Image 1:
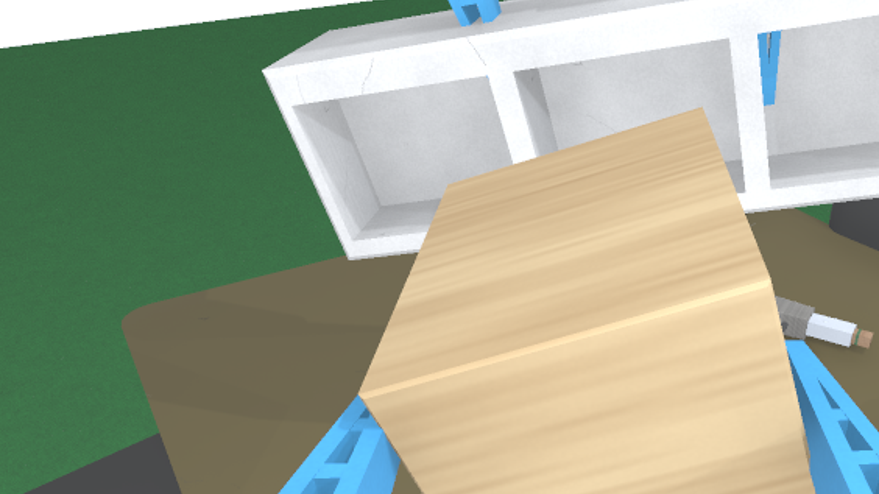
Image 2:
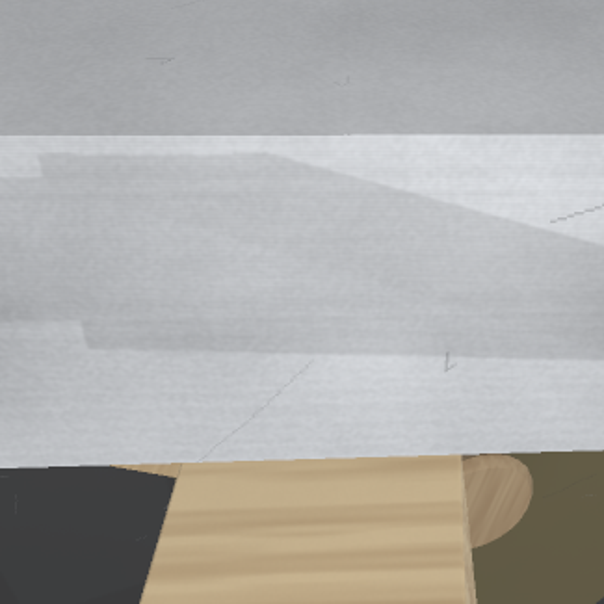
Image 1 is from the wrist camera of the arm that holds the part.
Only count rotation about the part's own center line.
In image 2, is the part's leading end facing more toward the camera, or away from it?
toward

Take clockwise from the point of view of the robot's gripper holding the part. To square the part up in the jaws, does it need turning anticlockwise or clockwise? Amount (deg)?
clockwise, 17°
